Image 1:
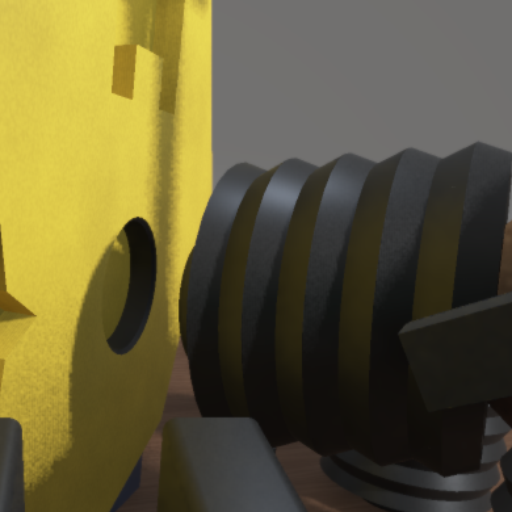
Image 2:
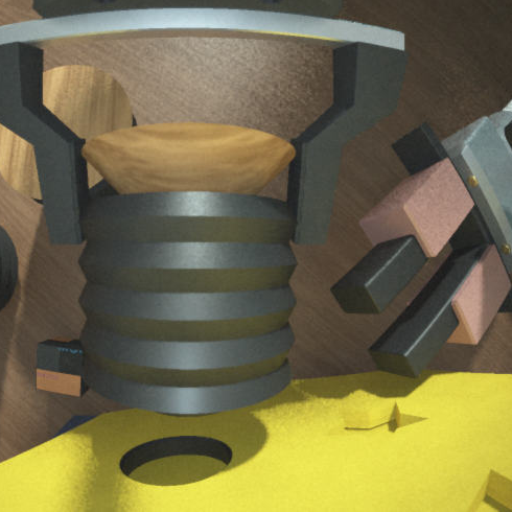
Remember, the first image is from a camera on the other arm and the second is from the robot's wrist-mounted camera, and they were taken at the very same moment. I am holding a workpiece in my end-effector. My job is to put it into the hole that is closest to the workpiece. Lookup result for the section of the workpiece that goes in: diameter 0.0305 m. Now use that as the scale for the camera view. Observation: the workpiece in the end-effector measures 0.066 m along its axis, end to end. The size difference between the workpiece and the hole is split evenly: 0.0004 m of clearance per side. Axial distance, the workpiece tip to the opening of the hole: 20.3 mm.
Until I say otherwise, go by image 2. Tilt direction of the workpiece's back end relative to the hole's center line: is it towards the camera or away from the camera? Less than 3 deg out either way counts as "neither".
towards
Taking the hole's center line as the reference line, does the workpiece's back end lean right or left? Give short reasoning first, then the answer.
Tip at (187, 394)
50 mm back along its center line: (188, 216)
If it were straight, that would be at (168, 220)
The difference has a component of 18.9 px right
At about 3.62 px/mm, that's 18.9 / 3.62 = 5.2 mm
Its back end leans asin(5.2 / 50) = 6° that way, so its tip points left
So: right
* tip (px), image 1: (206, 302)
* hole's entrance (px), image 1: (131, 287)
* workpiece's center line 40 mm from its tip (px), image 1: (412, 311)
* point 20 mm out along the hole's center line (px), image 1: (212, 298)
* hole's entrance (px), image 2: (175, 457)
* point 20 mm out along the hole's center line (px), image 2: (167, 397)
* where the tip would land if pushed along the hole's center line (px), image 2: (194, 455)
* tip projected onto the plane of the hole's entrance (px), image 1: (122, 290)
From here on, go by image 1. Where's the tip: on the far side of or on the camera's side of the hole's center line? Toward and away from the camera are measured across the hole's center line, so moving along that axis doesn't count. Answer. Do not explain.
camera's side
